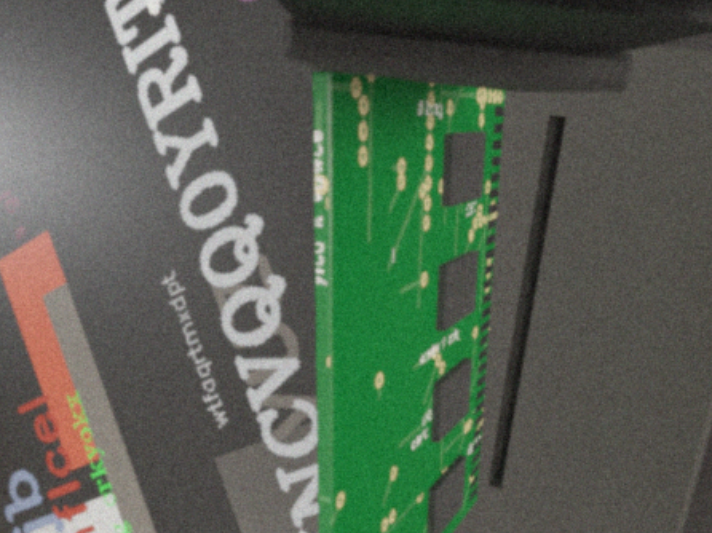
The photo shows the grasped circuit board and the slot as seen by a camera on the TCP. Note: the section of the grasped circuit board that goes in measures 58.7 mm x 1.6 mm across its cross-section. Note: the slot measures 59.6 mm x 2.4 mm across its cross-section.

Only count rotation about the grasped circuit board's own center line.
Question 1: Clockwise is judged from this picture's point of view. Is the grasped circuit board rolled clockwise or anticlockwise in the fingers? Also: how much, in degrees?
anticlockwise, 4°
